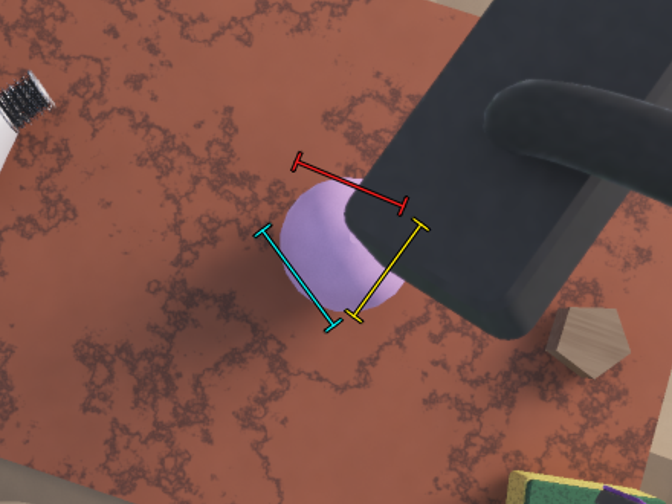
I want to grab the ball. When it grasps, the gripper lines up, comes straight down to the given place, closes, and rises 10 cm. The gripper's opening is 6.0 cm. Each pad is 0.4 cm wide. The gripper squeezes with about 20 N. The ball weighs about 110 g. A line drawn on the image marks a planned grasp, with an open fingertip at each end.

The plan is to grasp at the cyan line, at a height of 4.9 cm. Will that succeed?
No
